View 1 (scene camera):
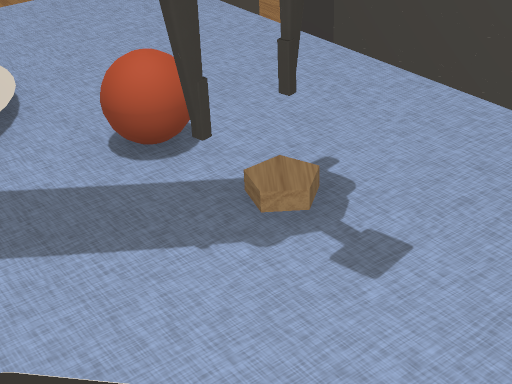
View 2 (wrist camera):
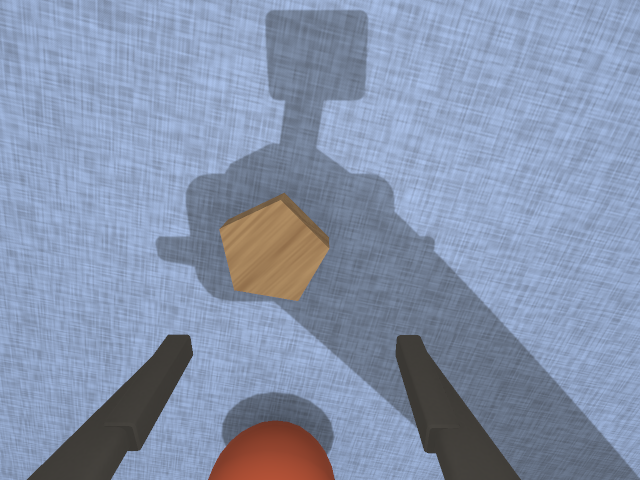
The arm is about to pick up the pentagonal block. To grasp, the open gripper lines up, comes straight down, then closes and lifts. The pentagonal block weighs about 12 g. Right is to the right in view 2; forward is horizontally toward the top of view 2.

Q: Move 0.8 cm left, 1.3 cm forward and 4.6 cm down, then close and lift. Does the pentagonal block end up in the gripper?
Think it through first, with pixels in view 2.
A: Open fingertips: (208, 254) and (358, 254)
Their height above the table: 0.9 cm
Way in: clear.
The fingers overlap it by 0.6 cm from their tips.
Width at the pads: 4.3 cm
Once gripped, the pads press on it about 20° from head-on.
Weight: about 12 g
Center of mass: (274, 249), 0.2 cm horizontally from the middle of where it's gripped
The pads can hold that.
Answer: Yes
